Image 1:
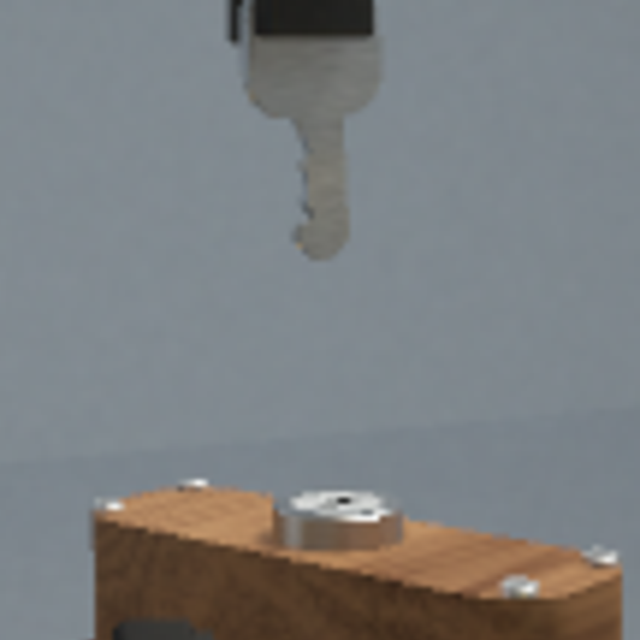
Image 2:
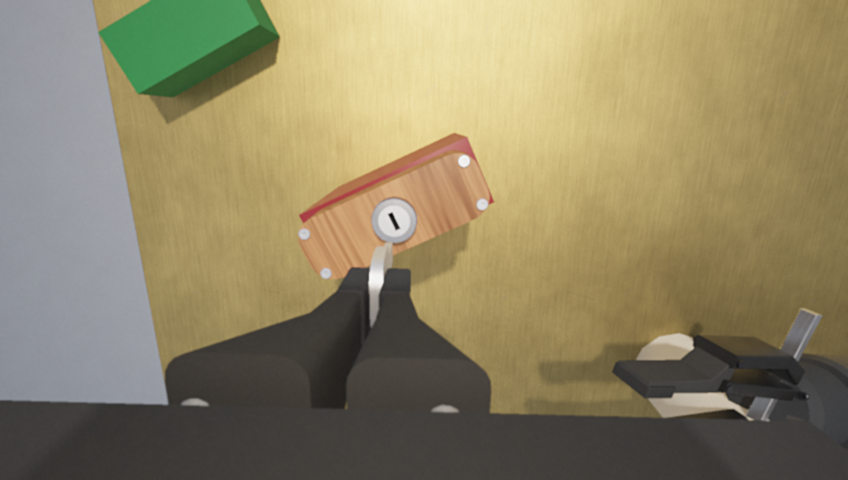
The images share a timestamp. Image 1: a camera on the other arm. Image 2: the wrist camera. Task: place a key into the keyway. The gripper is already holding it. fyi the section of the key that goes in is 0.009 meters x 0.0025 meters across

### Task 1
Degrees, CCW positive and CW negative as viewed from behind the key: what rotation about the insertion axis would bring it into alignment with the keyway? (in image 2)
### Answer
25.9°

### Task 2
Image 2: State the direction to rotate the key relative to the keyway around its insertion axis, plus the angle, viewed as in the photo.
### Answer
counterclockwise, 25.9°

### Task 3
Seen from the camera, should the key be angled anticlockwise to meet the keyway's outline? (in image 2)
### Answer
Yes

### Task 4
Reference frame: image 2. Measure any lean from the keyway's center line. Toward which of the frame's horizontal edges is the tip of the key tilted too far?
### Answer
Toward the top edge

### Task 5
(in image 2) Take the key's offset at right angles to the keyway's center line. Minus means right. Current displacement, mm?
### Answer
-1 mm

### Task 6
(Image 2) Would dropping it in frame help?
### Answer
No

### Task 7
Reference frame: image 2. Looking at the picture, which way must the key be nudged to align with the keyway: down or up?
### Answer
Up

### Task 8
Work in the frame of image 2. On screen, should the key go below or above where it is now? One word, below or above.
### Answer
above
